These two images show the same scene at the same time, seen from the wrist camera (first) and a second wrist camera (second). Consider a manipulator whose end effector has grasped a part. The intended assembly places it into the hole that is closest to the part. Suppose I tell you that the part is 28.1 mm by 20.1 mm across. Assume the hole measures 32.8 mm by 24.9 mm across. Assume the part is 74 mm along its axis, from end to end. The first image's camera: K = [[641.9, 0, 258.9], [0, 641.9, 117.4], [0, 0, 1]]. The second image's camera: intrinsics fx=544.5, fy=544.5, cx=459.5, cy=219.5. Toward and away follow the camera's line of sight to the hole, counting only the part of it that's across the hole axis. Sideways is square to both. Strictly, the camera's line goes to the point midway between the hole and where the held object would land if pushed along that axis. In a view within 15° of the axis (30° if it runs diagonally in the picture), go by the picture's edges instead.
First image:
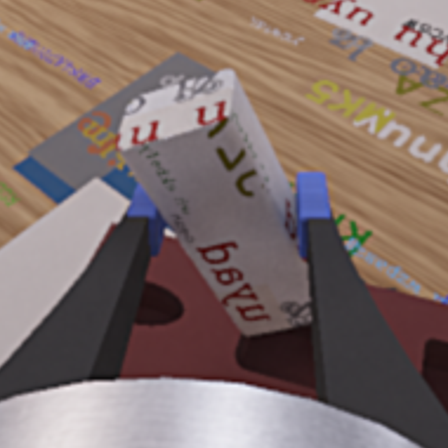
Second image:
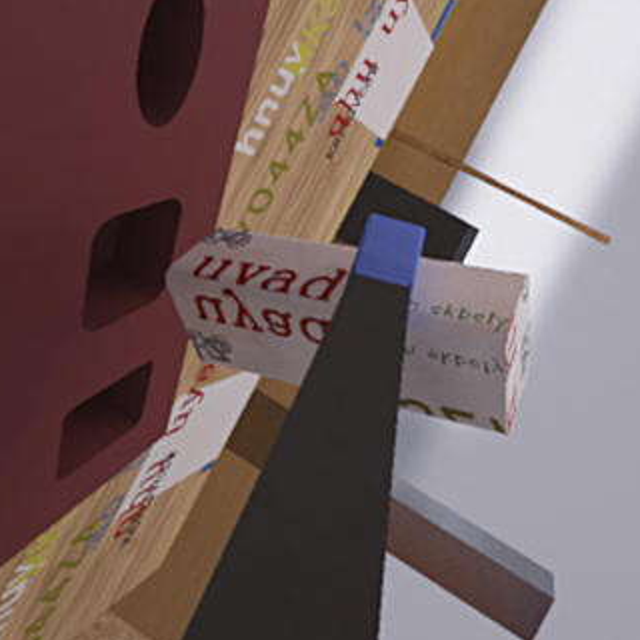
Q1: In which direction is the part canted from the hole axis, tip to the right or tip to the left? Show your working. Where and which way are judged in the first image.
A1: Tip at [286, 298]
50 mm back along its center line: [217, 180]
If it were straight, that would be at [289, 185]
The difference has a component of 73.9 px to the left
At about 4.11 px/mm, that's 73.9 / 4.11 = 18.0 mm
Its tail end leans asin(18.0 / 50) = 21° that way, so its tip points to the right
Answer: right
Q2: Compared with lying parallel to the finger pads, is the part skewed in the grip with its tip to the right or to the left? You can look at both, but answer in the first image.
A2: right
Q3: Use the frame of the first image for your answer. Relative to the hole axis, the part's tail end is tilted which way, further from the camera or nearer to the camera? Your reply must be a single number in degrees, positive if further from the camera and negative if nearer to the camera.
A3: 4
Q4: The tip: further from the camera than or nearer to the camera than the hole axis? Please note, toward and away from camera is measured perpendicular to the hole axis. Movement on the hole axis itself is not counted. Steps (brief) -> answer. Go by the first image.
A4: The first image: tip at [286, 298], hole at [292, 342]
The second image: tip at [213, 294], hole at [134, 264]
Let g be the gap along the axis, d the offset away from the first image's camera, and s the offset to the right in the first image
s ≈ -2.3 mm
In the first image it looks 12.1 mm out along the axis: 0.46 g + 0.89 d + 0.01 s = 12.1
In the second image it looks 17.6 mm out along the axis: 0.84 g + 0.3 d + 0.46 s = 17.6
Solving: g = 21.3 mm, d = 2.6 mm
Answer: further
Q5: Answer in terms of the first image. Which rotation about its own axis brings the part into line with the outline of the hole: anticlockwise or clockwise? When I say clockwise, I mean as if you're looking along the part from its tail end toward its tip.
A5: clockwise
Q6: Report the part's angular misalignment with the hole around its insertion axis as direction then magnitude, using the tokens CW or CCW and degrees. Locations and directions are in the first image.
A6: CCW 15
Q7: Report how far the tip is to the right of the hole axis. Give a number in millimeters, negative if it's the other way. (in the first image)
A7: -2.3
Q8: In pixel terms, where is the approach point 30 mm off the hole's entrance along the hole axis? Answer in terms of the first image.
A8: [294, 290]
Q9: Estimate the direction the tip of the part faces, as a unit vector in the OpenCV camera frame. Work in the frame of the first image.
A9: [0.36, 0.74, 0.56]
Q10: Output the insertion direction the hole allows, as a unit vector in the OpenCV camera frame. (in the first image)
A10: [0.01, 0.73, 0.68]
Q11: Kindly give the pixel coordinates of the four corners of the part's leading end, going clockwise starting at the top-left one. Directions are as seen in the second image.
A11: [161, 272], [224, 222], [254, 311], [202, 367]
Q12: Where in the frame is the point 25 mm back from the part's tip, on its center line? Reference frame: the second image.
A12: [305, 312]
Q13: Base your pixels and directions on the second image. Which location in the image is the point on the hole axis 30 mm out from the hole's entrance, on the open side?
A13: [234, 324]
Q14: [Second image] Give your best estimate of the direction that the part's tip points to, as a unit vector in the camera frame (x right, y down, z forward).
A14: [-0.95, -0.12, 0.29]
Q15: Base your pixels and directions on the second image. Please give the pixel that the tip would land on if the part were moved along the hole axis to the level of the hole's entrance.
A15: [142, 251]
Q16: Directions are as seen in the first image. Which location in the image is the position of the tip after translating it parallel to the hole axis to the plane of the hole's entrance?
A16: [285, 335]
